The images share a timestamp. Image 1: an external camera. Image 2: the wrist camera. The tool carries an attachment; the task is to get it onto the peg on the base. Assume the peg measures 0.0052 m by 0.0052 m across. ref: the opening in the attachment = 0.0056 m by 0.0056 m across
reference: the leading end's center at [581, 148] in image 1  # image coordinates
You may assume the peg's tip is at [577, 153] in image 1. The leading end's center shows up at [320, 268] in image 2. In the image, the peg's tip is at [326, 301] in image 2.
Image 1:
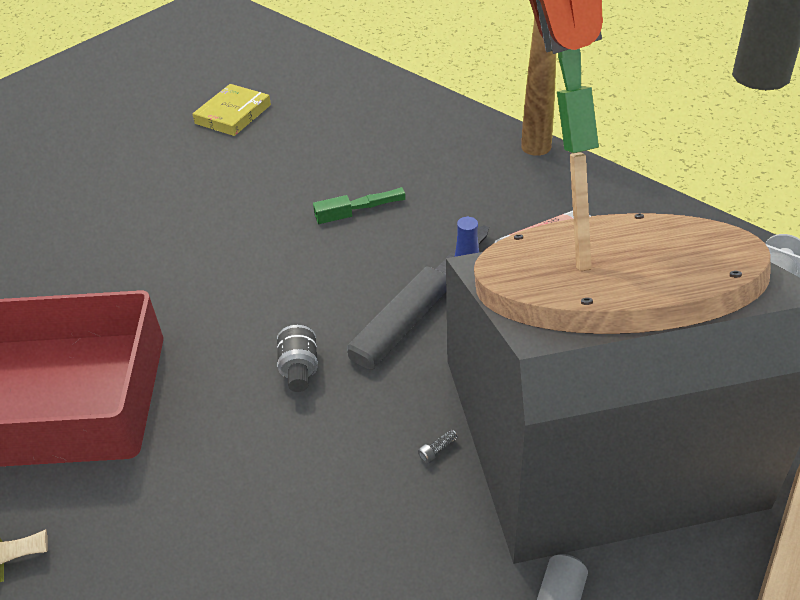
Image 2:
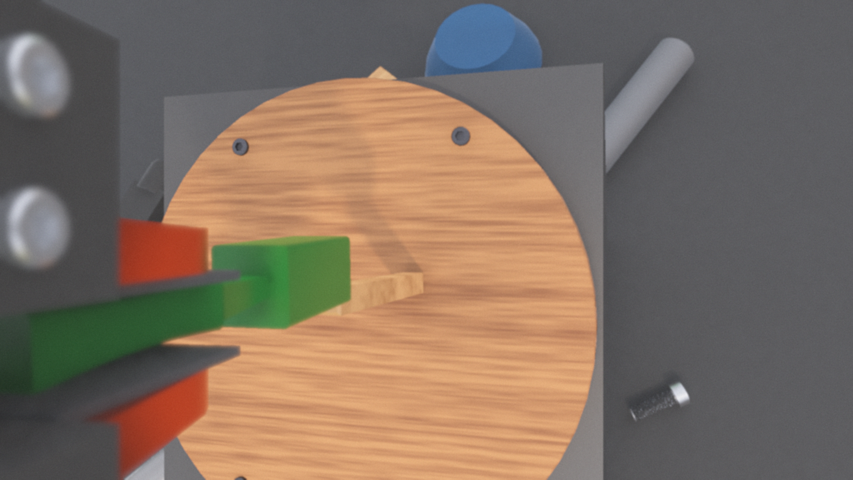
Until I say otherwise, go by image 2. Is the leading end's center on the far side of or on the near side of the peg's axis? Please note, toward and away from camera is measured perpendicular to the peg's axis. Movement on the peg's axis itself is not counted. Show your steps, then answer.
Image 2: leading end at [320, 268], peg at [326, 301]
Image 1: leading end at [581, 148], peg at [577, 153]
Let g be the gap along the axis, d the offset away from image 2's camera, and s the offset downward in image 2
s ≈ -5.9 mm
In image 2 it looks 0.0 mm out along the axis: 0.44 g + 0.9 d + 0.05 s = 0.0
In image 1 it looks 1.9 mm out along the axis: 0.97 g + 0.11 d + 0.19 s = 1.9
Solving: g = 3.3 mm, d = -1.3 mm
=> Near side
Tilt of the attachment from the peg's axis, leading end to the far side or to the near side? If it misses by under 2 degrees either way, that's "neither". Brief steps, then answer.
If it were straight, the attachment would be seen about 26° from end-on
It's seen about 23° from end-on
Its back end leans 26 - 23 = 3° to the near side, so its leading end points to the far side
=> Far side
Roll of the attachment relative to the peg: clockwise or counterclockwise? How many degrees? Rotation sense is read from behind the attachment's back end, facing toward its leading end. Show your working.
Across its leading end, its midline runs from [319, 235] to [321, 301]
Matched to the peg, that would run from [319, 235] to [321, 301]
So it's rolled about 0°
=> 0 degrees
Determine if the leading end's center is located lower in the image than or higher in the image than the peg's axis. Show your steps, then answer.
Leading end at [320, 268], peg at [326, 301]
Gap along the axis ≈ 3.2 mm
Pushed straight on, it lands at [328, 267]
Its miss has a component of 32.8 px toward the top of the picture
Scale that way ≈ 5.55 px/mm
Offset = 32.8 / 5.55 = 5.9 mm
=> Higher
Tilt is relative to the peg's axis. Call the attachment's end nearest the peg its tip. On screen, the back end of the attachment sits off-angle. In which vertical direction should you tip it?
Up
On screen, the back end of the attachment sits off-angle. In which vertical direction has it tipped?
Down
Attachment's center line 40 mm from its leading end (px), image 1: [568, 50]
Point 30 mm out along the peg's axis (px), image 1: [573, 81]
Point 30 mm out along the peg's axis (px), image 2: [228, 322]
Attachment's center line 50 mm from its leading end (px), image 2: [119, 320]
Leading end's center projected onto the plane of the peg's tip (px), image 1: [582, 156]
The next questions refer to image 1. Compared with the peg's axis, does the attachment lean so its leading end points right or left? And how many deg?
Right, 4 degrees
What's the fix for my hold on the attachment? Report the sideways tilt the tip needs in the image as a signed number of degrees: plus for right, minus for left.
-4°
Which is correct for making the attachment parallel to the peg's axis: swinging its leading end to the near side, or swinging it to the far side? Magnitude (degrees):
Far side, 2 degrees
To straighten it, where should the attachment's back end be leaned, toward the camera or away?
It should be leaned toward the camera.
